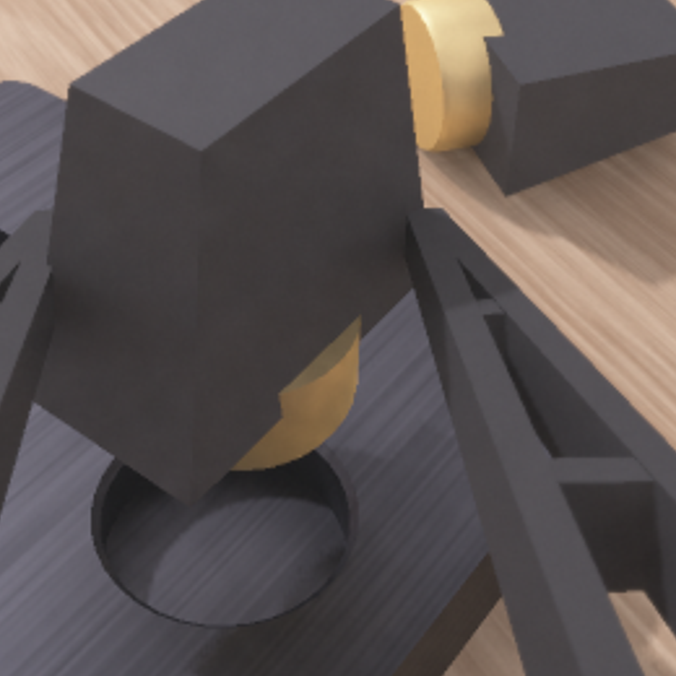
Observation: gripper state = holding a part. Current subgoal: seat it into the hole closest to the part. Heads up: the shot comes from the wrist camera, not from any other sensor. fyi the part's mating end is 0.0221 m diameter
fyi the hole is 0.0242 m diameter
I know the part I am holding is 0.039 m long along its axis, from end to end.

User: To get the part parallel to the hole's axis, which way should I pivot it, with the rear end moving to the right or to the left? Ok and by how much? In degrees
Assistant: 0°
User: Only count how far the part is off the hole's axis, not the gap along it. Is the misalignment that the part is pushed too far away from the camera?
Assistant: Yes
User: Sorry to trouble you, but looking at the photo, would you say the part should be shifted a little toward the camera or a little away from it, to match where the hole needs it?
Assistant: toward
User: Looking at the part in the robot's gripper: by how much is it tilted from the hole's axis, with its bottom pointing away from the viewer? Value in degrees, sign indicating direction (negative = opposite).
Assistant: 1
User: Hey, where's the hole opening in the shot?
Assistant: [225, 509]
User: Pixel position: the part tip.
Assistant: [241, 383]
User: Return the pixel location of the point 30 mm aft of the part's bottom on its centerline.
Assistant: [242, 134]
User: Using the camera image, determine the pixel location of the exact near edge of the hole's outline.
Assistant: [225, 619]
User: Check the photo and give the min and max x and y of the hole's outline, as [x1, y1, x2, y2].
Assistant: [100, 414, 350, 619]
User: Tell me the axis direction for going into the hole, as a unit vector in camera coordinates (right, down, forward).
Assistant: [-0.02, 0.84, 0.55]
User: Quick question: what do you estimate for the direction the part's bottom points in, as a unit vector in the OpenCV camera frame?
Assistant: [-0.02, 0.83, 0.56]
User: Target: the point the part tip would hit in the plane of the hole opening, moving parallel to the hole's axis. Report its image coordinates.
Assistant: [241, 459]
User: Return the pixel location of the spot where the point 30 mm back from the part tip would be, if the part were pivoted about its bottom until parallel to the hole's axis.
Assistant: [241, 131]
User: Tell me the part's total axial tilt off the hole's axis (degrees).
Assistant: 1°
